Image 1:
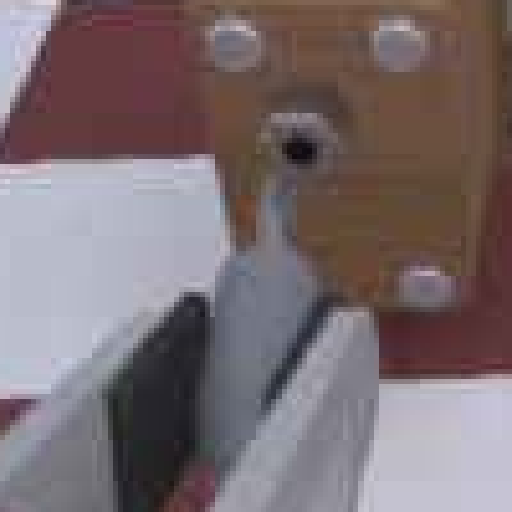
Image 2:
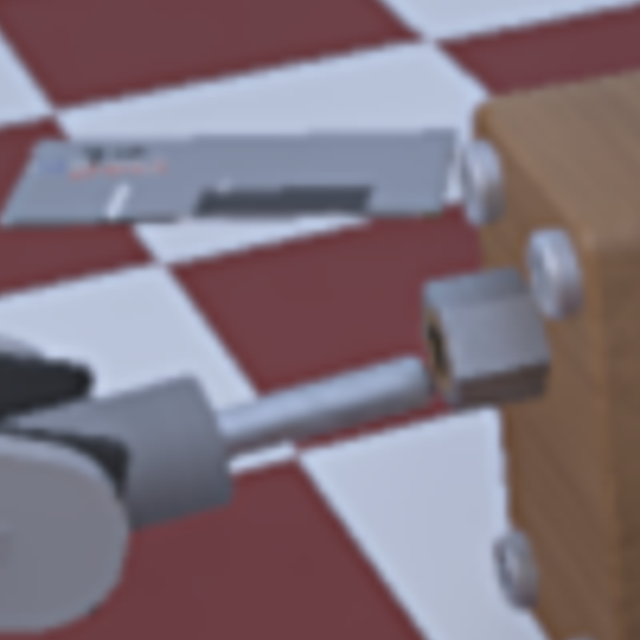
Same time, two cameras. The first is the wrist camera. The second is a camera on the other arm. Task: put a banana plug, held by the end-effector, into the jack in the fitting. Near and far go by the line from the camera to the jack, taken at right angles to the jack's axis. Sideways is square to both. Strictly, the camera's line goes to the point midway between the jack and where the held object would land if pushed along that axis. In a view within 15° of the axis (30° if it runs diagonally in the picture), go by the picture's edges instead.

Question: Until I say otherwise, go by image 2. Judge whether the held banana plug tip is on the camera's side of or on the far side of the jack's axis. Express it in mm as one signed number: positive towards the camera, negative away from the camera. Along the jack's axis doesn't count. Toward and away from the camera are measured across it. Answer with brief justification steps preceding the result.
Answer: Image 2: tip at (426, 380), jack at (438, 350)
Image 1: tip at (282, 179), jack at (300, 151)
Let g be the gap along the axis, d the offset away from image 2's camera, and s the offset downward in image 2
s ≈ 2.1 mm
In image 2 it looks 1.4 mm out along the axis: 0.98 g + 0.21 d = 1.4
In image 1 it looks -1.0 mm across the axis (right is positive): -0.67 d + 0.75 s = -1.0
Solving: g = 0.6 mm, d = 3.8 mm
Final answer: -3.8

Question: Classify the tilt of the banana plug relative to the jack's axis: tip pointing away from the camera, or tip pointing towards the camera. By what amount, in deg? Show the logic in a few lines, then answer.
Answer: If it were straight, the banana plug would be seen about 78° from end-on
It's seen about 72° from end-on
Its rear end leans 78 - 72 = 6° towards the camera, so its tip points away from the camera
Final answer: away, 6°

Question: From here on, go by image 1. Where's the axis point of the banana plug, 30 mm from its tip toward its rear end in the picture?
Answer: (258, 366)

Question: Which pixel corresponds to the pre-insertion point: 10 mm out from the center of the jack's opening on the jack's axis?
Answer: (283, 206)

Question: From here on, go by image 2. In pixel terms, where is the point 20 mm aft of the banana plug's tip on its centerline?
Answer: (182, 446)

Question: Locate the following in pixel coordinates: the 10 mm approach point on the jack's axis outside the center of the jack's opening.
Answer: (311, 376)

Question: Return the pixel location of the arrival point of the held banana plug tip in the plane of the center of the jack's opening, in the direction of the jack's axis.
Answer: (433, 378)

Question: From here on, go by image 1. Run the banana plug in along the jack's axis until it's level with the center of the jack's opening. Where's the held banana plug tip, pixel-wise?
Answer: (282, 176)
